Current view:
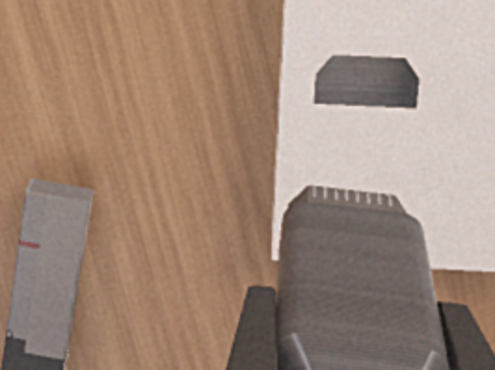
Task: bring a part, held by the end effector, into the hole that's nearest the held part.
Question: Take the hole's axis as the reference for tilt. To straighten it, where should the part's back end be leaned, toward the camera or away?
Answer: It should be leaned toward the camera.
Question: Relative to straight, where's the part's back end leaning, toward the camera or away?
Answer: It's leaning away from the camera.
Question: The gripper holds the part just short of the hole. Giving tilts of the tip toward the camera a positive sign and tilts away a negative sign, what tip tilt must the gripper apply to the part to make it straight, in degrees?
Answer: -4°
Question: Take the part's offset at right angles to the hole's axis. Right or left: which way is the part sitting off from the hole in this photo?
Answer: left
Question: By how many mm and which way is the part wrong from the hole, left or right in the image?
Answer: 11 mm left
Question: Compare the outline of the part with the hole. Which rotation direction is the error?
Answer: Clockwise
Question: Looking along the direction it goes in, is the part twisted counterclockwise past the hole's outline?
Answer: No.
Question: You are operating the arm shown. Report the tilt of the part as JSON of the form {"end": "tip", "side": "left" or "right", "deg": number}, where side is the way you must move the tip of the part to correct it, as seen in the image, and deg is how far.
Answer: {"end": "tip", "side": "left", "deg": 5}
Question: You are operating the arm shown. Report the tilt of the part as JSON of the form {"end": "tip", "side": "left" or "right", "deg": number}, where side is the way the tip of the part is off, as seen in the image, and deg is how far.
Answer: {"end": "tip", "side": "right", "deg": 5}
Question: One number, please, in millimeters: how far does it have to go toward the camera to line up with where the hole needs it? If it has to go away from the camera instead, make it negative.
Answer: +10 mm
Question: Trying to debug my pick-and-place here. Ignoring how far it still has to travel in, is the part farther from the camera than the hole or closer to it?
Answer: Farther
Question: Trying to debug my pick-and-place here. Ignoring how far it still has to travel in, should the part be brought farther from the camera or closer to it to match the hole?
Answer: Closer
